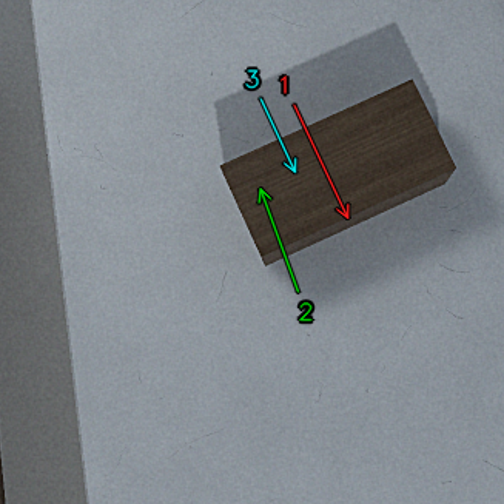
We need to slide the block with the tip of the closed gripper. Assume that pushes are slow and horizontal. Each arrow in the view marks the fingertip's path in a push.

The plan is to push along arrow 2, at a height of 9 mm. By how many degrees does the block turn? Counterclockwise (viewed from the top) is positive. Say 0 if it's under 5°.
-38
